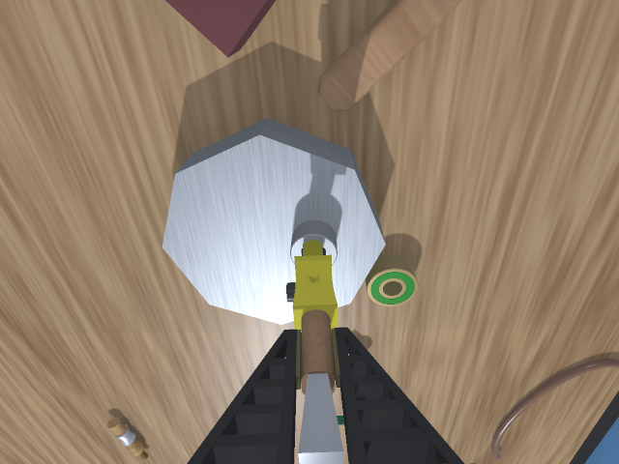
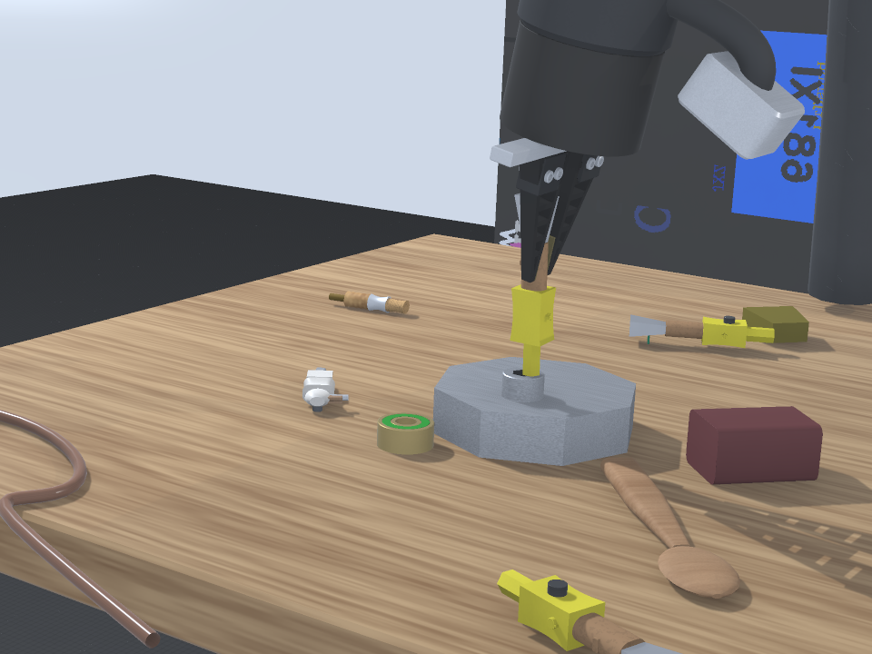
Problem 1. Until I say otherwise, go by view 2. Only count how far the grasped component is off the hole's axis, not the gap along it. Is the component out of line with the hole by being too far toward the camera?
Yes
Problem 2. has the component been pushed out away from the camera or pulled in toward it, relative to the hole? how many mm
pulled in toward the camera, 1.6 mm
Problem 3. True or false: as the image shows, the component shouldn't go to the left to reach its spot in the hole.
False
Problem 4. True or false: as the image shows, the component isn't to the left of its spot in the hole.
True
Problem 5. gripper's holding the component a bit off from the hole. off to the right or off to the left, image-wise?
to the right
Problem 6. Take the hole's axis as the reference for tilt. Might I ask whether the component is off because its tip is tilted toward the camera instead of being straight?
No
